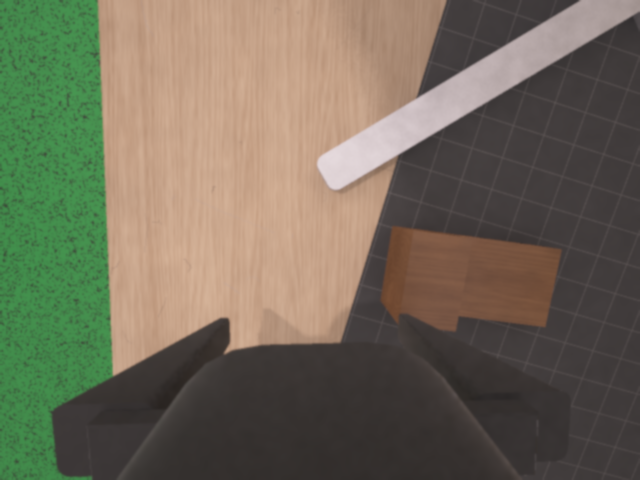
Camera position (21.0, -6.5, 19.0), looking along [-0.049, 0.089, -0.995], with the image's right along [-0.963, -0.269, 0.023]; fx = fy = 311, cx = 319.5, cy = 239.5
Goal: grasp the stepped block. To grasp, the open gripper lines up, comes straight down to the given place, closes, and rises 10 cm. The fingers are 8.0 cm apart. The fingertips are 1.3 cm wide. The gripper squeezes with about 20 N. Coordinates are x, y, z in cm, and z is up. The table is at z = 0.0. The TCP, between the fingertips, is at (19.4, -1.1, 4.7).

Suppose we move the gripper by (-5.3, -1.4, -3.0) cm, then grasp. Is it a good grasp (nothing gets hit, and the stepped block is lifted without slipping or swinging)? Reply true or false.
true

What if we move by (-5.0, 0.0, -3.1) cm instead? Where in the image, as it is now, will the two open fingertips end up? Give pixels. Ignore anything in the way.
(328, 331) and (465, 328)

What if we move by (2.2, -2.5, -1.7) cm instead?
(209, 262) and (363, 259)

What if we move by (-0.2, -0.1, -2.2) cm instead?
(245, 314) and (391, 311)
